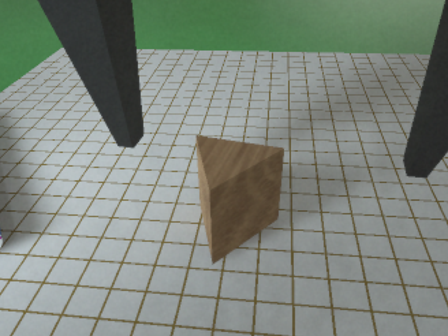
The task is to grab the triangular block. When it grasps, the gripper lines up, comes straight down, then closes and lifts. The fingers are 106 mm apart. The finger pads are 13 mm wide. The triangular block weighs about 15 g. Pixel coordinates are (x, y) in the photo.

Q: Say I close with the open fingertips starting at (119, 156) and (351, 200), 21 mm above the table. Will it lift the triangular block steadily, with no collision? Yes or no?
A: Yes
